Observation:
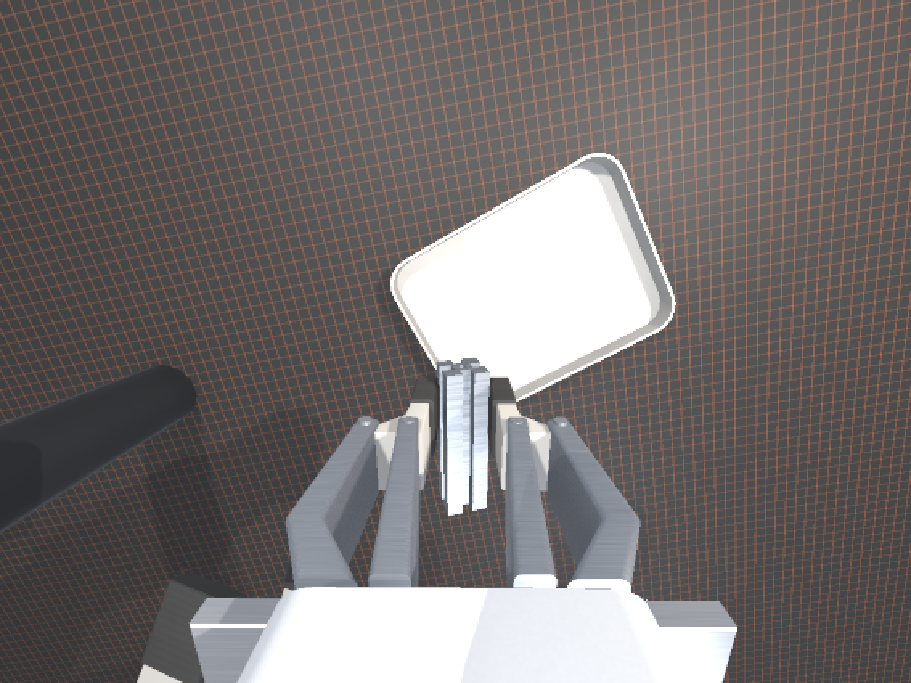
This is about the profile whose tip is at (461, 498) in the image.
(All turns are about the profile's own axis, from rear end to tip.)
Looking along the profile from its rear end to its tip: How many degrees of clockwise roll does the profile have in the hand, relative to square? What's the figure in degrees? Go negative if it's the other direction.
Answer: -17

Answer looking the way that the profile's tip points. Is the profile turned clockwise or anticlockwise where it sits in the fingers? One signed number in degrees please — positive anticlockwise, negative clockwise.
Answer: 17

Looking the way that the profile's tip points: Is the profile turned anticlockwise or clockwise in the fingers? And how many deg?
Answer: 17° anticlockwise
